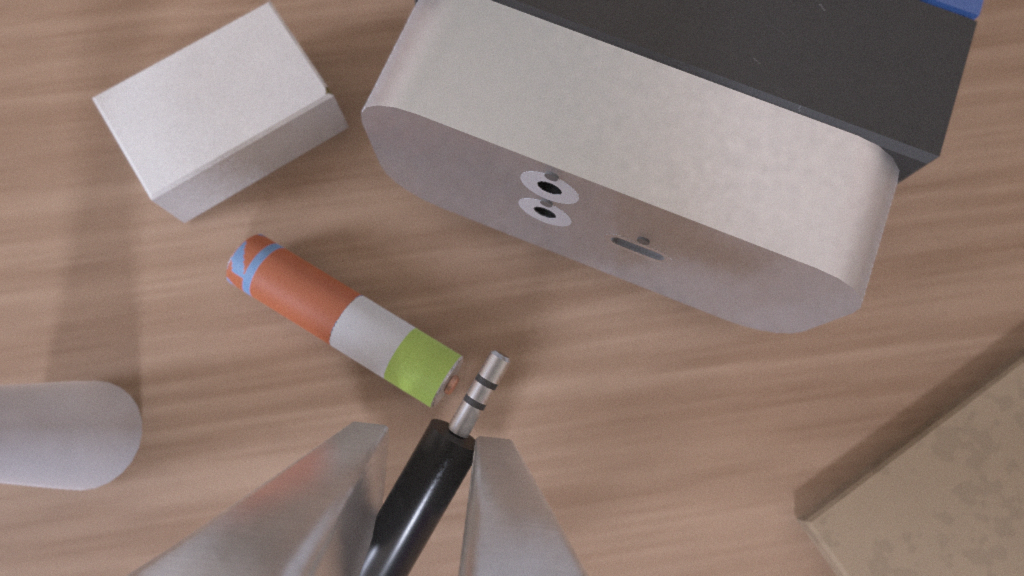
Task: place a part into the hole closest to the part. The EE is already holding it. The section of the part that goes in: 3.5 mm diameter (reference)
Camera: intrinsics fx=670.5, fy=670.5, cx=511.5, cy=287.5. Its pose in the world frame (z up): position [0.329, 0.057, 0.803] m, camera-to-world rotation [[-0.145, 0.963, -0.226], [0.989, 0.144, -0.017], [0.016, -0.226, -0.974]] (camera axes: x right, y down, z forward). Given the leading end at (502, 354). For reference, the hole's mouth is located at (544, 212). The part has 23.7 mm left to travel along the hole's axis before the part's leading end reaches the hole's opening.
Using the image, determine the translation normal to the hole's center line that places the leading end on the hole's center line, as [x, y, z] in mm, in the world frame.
[-0.6, -2.4, -1.6]
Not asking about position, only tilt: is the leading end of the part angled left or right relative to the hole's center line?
right
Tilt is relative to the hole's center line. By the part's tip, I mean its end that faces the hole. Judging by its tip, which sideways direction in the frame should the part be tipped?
Left
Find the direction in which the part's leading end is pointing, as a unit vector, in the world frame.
[-0.90, 0.37, 0.24]
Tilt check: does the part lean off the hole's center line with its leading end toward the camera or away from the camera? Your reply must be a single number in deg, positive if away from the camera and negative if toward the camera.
-15
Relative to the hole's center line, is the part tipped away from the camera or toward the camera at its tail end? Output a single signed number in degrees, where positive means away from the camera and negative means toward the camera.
+15
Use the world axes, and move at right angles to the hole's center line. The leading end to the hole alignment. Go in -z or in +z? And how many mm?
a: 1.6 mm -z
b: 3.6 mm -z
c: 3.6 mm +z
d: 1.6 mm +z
a
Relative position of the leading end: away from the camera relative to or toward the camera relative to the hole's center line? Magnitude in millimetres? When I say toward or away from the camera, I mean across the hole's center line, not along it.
toward, 1.8 mm
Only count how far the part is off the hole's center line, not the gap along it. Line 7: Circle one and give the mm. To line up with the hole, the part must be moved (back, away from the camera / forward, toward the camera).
Back, away from the camera, 1.8 mm
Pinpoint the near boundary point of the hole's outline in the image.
(546, 208)
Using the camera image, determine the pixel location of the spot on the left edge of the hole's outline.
(533, 207)
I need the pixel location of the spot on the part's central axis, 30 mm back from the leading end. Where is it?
(403, 525)
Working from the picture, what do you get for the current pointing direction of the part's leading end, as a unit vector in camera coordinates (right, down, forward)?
[0.50, -0.87, -0.04]
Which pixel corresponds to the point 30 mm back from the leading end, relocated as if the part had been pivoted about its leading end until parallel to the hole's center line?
(420, 552)
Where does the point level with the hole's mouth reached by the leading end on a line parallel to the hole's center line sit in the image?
(560, 214)
